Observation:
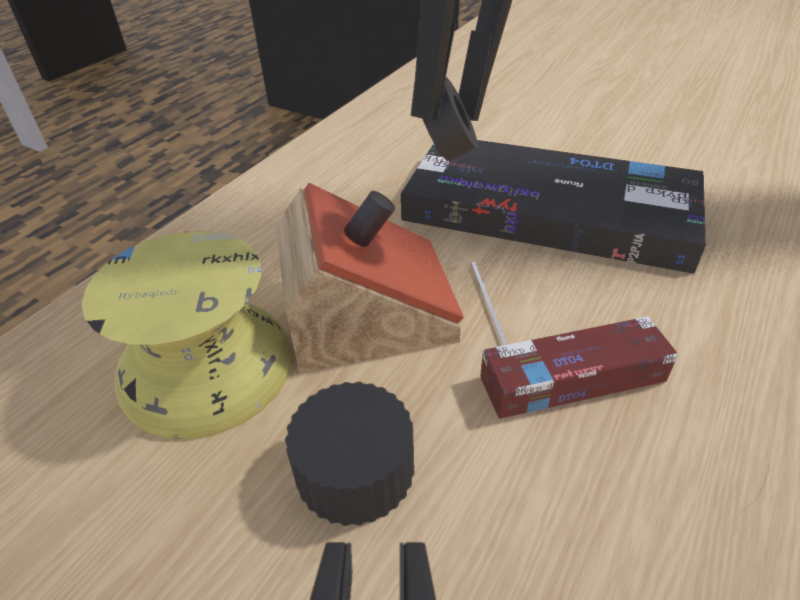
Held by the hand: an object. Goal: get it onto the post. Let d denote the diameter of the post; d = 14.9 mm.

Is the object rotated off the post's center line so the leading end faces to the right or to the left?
Left
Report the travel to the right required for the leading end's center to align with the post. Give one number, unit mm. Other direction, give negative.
+1.0
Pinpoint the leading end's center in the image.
(433,127)
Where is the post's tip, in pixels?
(382,200)
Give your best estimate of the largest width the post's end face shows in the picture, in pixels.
31
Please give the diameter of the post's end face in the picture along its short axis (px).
10
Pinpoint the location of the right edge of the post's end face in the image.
(395,209)
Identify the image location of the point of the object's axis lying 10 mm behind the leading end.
(453,116)
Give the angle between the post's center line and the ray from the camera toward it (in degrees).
70
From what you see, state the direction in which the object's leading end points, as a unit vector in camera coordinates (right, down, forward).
[-0.87, 0.36, 0.35]
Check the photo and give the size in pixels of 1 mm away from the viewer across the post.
0.7
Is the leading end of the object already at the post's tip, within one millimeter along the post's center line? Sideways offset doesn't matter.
No
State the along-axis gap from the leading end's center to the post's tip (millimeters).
43.2
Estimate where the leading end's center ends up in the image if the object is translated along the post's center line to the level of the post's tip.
(380,200)
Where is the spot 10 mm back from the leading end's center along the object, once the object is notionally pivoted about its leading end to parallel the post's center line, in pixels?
(447,108)
